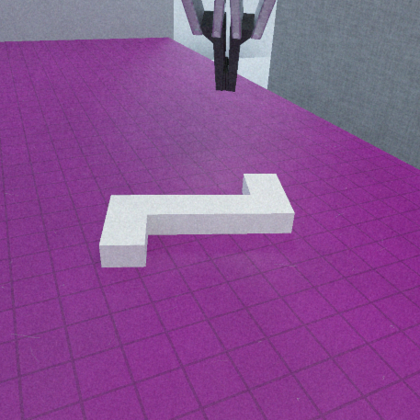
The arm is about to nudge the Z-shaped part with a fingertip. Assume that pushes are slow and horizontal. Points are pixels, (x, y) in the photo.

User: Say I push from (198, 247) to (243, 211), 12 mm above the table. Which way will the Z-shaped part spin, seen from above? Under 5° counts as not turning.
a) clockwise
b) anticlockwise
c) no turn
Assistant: b
